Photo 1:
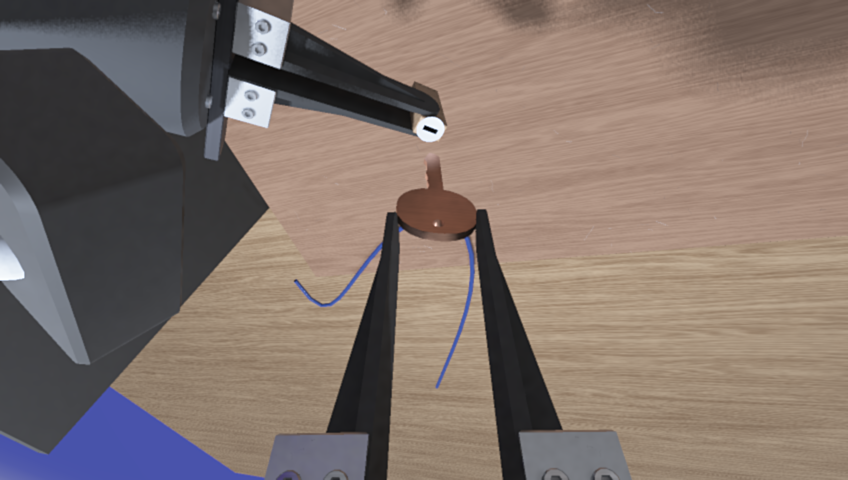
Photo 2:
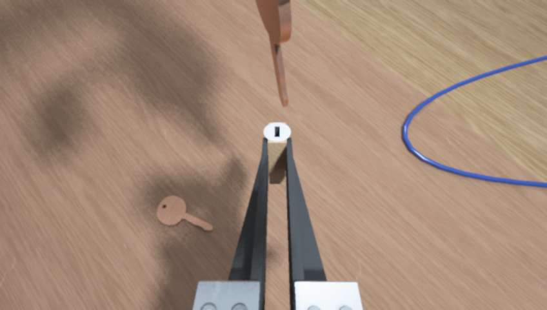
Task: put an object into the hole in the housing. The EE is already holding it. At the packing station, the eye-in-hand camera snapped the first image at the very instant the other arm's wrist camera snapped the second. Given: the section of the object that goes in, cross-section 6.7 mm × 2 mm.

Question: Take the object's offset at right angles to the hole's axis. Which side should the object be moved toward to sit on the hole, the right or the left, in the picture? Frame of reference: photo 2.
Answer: left
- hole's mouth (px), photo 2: x=277, y=131
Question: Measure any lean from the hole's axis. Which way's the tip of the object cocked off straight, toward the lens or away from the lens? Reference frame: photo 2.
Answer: Away
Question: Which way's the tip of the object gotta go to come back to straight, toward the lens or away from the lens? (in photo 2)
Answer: Toward
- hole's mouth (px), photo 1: x=430, y=129
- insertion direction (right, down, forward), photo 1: [-0.11, -0.74, 0.66]
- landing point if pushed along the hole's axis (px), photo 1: x=427, y=135
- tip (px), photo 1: x=431, y=155
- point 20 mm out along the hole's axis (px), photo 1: x=436, y=155
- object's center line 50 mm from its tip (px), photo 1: x=437, y=219
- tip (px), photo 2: x=284, y=105
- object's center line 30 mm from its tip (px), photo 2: x=275, y=40
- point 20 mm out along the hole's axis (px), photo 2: x=277, y=96
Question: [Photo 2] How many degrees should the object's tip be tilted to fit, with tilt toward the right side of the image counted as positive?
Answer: -7°
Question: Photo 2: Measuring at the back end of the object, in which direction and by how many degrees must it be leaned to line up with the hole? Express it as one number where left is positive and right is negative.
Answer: -7°
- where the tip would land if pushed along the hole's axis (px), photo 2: x=284, y=131
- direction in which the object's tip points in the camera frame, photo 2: [0.14, 0.52, 0.84]
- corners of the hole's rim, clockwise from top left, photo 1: x=424, y=124, x=438, y=129, x=436, y=134, x=421, y=129
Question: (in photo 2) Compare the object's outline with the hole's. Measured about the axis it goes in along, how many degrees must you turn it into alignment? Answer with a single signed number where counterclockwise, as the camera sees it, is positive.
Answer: -19 degrees
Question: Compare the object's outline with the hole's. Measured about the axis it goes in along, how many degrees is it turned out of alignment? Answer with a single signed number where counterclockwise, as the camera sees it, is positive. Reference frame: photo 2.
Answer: +19 degrees
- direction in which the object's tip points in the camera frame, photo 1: [-0.03, -0.61, 0.79]
